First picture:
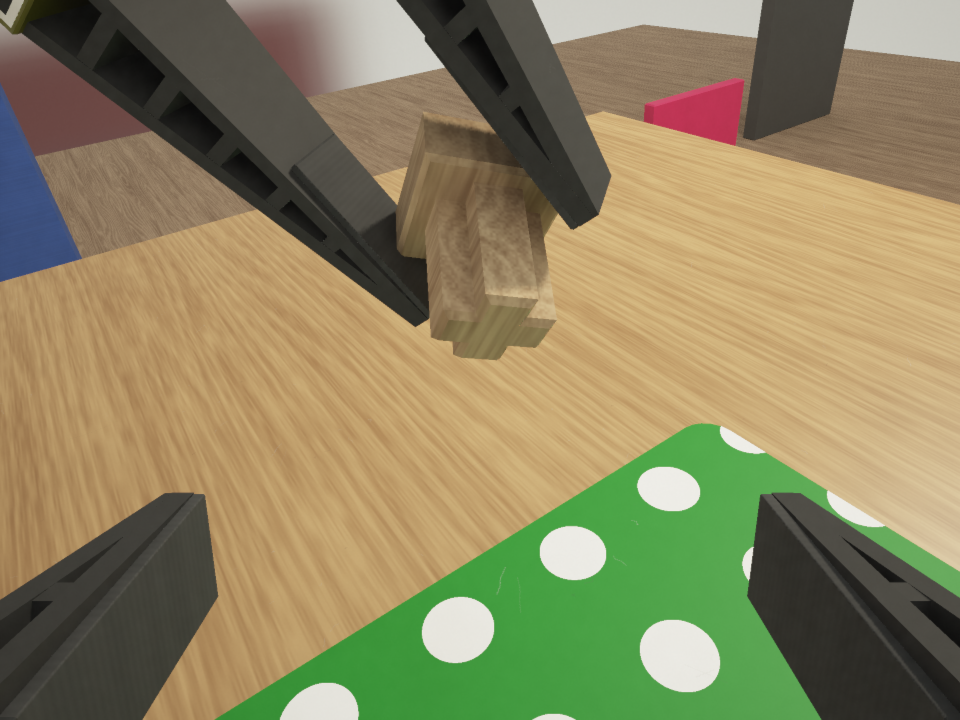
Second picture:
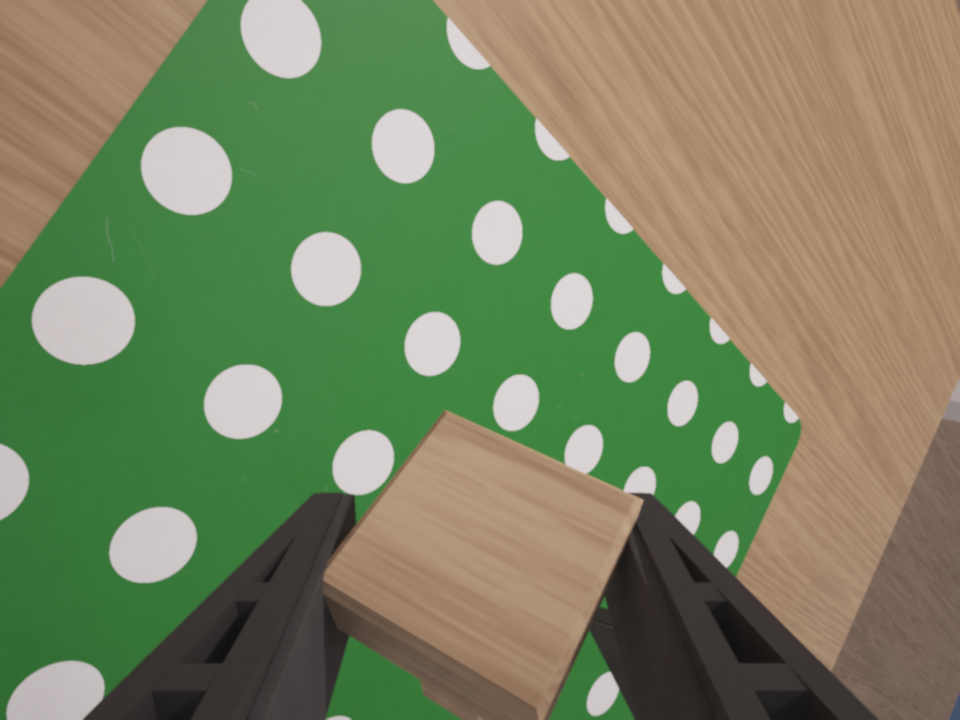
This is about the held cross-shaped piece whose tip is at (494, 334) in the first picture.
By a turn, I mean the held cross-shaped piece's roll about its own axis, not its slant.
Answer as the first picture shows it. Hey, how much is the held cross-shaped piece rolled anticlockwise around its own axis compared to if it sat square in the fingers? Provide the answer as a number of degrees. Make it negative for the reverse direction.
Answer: 29

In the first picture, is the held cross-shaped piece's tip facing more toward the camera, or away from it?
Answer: toward

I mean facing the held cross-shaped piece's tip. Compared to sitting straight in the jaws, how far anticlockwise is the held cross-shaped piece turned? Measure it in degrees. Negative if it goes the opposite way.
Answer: 29

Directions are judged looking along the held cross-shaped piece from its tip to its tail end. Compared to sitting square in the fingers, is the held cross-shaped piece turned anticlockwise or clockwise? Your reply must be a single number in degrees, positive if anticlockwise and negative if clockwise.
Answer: 29

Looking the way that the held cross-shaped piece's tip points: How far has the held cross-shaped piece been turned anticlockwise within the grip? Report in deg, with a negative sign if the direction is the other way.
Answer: -29
